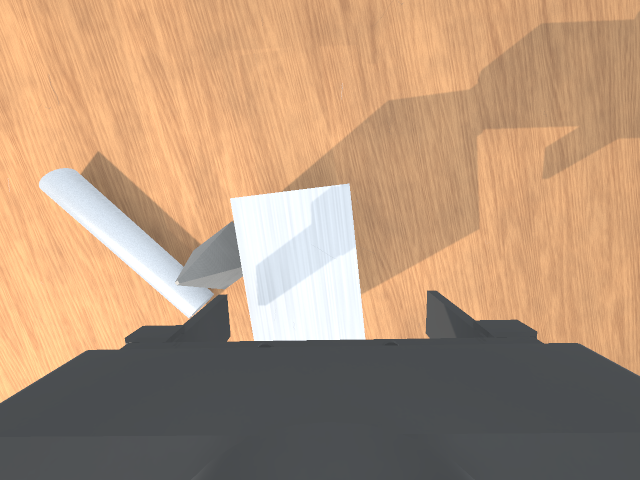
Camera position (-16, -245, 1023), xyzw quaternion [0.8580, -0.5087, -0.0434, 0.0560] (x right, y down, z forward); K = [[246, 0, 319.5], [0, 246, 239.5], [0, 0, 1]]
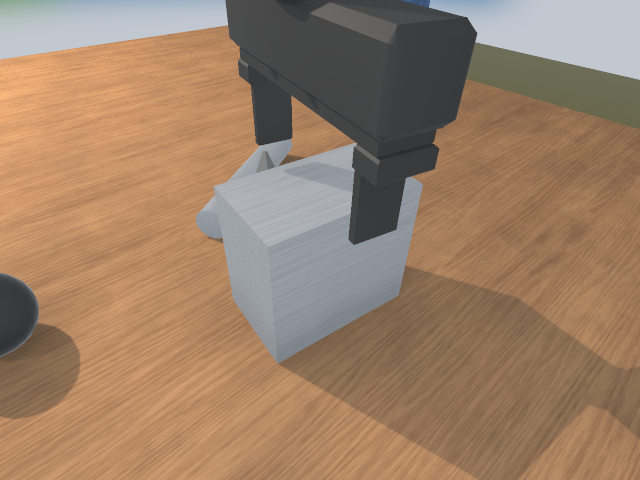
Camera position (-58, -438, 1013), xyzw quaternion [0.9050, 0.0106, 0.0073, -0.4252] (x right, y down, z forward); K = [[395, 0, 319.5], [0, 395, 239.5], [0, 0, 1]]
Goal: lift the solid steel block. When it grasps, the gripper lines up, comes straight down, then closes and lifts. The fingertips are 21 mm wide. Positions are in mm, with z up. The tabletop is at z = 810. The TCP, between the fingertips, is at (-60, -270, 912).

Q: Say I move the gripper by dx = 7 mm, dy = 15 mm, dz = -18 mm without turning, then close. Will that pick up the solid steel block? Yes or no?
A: No
